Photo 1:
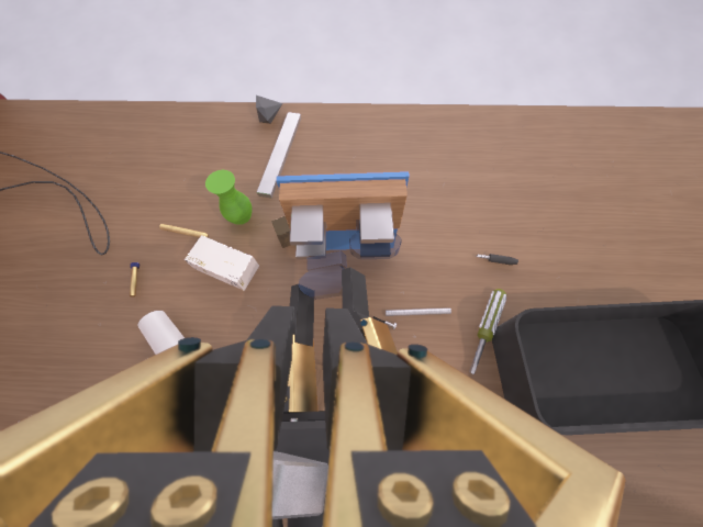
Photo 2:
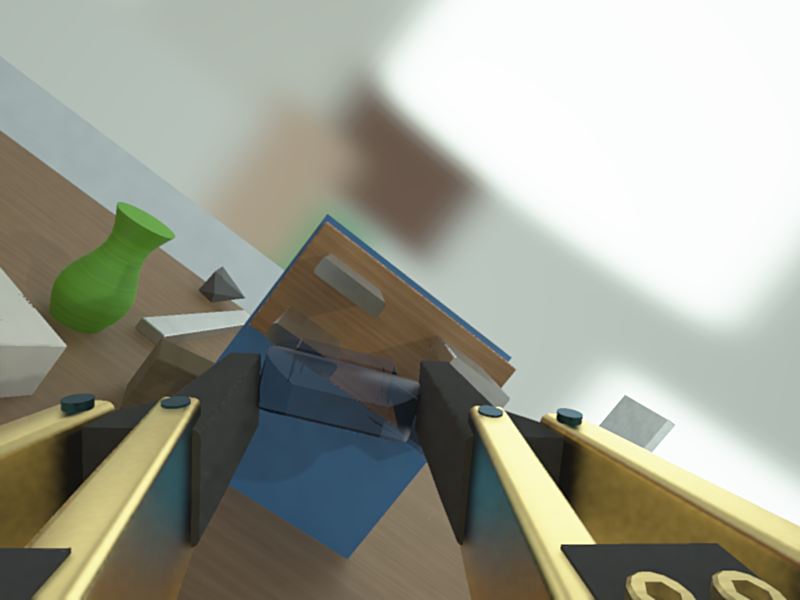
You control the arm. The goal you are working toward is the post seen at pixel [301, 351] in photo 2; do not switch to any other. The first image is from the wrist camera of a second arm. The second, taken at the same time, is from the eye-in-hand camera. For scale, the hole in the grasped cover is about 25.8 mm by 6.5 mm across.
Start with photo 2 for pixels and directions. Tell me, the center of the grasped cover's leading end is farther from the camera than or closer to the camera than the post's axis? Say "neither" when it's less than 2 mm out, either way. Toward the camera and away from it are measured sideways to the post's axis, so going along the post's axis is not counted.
neither

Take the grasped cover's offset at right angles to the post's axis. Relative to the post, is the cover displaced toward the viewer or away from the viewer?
Away from the viewer

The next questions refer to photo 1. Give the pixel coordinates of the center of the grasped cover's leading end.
[326, 256]

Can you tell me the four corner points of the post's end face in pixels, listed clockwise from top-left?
[295, 256], [325, 255], [326, 258], [296, 259]

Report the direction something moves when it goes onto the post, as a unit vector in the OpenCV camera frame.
[-0.02, -0.91, 0.41]

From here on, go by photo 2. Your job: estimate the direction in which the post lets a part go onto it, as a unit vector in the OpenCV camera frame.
[-0.09, -0.15, 0.98]

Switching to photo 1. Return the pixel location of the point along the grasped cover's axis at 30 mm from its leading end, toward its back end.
[326, 291]

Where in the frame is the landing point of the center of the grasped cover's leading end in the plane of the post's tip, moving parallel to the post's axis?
[326, 254]

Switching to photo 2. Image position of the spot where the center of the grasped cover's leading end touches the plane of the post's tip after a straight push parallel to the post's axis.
[344, 364]

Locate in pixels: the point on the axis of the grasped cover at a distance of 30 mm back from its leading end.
[338, 404]

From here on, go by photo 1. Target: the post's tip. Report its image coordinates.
[311, 257]

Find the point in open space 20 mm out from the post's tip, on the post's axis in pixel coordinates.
[310, 279]

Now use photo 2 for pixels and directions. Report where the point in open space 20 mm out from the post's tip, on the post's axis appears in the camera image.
[292, 370]

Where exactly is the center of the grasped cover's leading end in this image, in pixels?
[344, 366]

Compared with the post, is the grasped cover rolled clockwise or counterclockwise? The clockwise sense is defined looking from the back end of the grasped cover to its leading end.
Counterclockwise

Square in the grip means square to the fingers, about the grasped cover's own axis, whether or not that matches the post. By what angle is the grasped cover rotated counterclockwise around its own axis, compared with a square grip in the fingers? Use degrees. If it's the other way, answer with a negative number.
-11

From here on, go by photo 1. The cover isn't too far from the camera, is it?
No, it isn't.

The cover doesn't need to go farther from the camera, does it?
Yes, it does.
